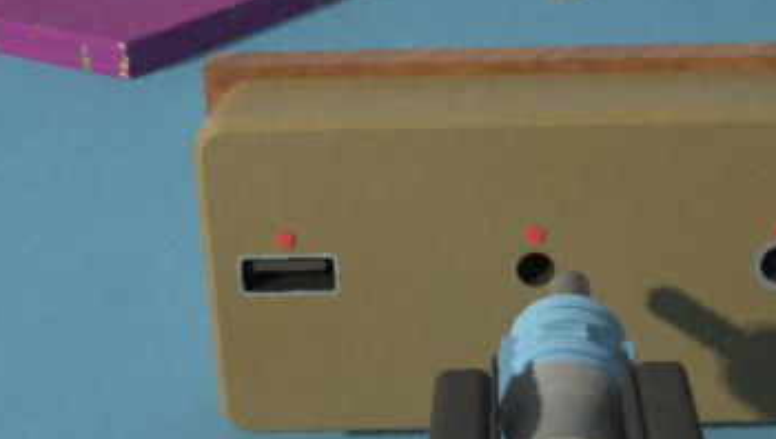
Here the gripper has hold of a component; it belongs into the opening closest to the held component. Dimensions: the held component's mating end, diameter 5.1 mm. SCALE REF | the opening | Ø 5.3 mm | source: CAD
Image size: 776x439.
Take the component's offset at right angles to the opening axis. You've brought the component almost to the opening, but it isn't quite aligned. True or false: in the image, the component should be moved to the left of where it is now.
True
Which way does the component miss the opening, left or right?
right
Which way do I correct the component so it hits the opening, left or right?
left
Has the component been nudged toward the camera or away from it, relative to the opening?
Toward it
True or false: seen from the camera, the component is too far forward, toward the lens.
True
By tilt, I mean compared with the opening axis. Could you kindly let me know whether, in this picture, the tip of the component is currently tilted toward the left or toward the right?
The tip is tilted toward the right.
